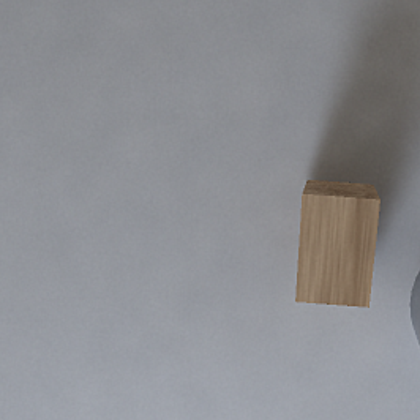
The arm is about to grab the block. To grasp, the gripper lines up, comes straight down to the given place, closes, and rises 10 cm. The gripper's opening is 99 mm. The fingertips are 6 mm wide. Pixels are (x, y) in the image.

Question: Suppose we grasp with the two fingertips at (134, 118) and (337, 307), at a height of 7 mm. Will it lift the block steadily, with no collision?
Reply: No.
